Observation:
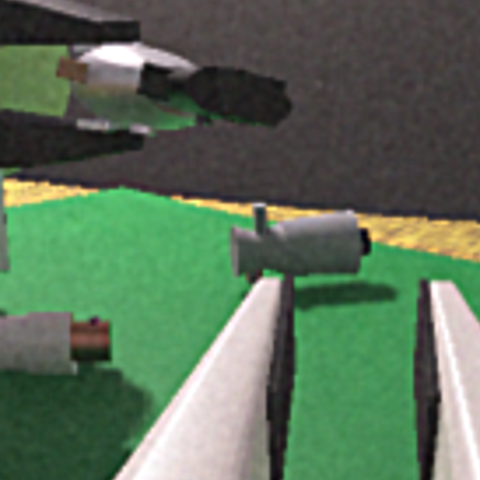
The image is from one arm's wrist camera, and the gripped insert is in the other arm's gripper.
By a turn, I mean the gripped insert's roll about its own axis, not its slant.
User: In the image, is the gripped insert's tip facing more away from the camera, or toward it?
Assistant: toward
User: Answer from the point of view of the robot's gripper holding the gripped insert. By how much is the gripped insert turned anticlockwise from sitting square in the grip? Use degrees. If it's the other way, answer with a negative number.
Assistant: 15.7
